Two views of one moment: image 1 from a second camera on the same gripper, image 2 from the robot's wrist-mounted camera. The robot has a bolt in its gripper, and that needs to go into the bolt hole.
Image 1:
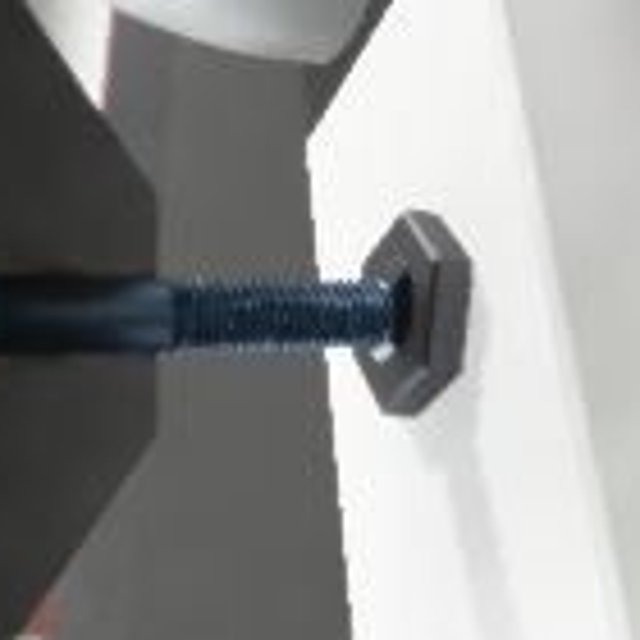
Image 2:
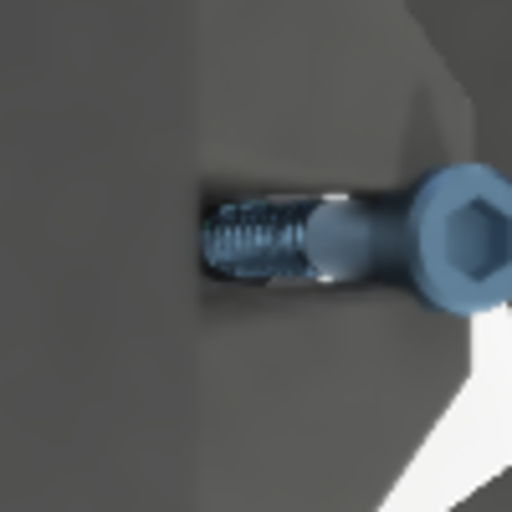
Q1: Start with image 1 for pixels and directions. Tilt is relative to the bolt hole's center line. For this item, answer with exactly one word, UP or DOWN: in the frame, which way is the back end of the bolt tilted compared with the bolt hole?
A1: DOWN
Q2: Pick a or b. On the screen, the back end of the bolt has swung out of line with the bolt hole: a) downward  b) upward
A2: a
